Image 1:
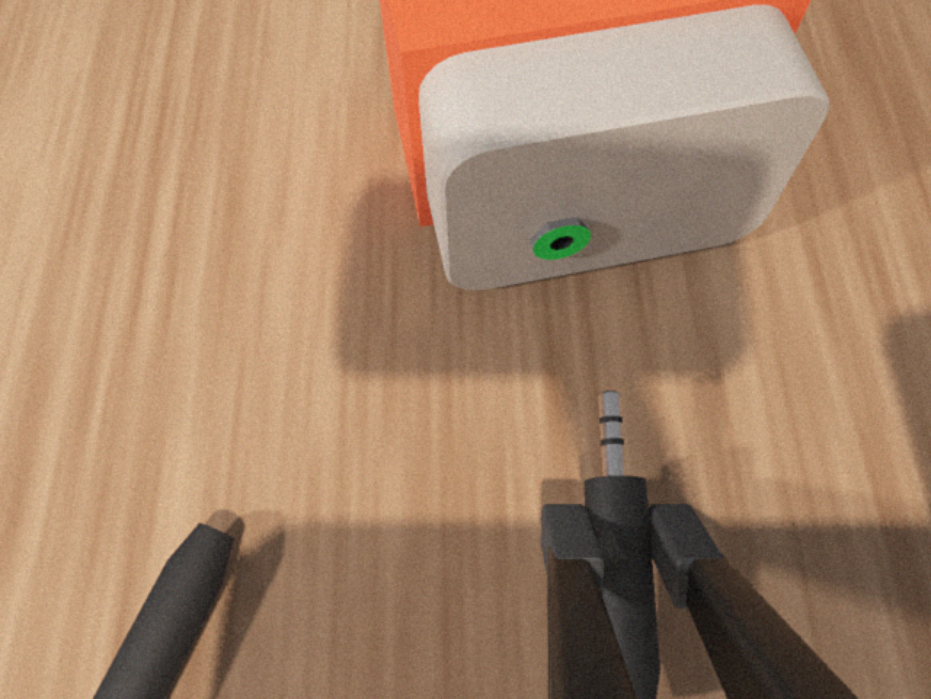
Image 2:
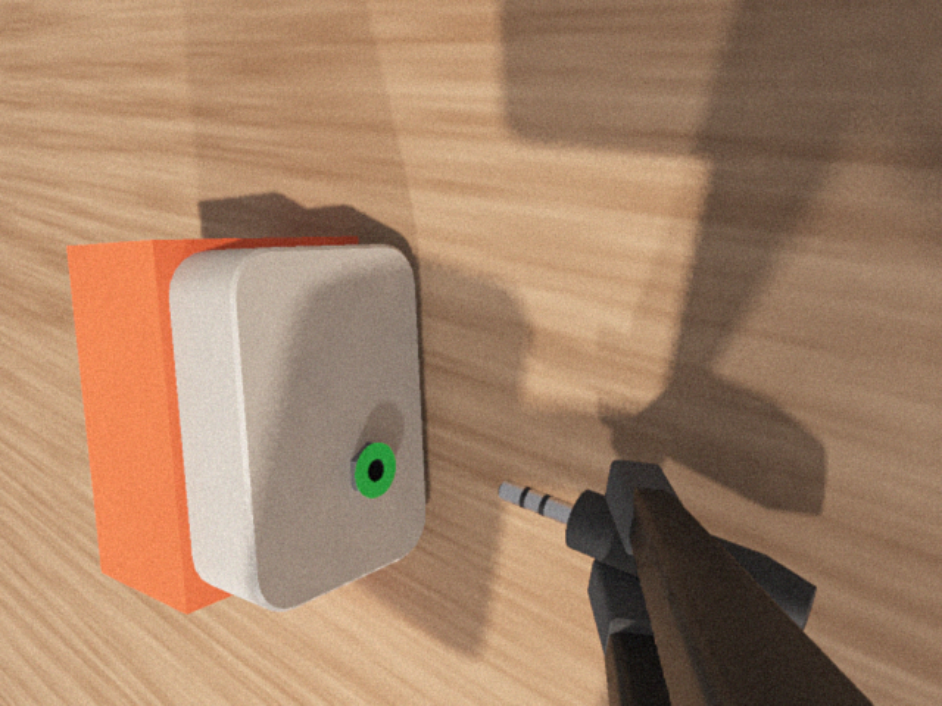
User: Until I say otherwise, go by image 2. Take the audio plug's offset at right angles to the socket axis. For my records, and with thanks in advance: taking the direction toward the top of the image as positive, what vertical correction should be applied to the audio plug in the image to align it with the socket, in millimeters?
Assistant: -1.5 mm
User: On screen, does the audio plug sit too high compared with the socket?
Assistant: Yes
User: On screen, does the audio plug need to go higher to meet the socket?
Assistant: No
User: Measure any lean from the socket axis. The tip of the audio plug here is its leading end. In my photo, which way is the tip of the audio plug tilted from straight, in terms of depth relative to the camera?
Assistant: Toward the camera
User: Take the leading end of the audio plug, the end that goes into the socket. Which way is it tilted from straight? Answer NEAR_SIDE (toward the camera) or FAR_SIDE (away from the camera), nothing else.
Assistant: NEAR_SIDE
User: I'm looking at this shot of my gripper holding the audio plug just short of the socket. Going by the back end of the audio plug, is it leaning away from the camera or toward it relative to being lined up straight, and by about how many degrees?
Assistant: Away from the camera, 10°
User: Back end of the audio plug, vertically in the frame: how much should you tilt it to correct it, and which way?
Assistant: 9°, up
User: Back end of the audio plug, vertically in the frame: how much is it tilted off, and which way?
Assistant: 9°, down
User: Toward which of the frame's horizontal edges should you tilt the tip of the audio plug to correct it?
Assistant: Toward the bottom edge
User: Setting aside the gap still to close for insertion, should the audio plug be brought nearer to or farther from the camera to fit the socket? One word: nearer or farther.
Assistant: nearer
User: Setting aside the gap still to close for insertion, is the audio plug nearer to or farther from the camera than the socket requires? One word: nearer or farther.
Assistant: farther
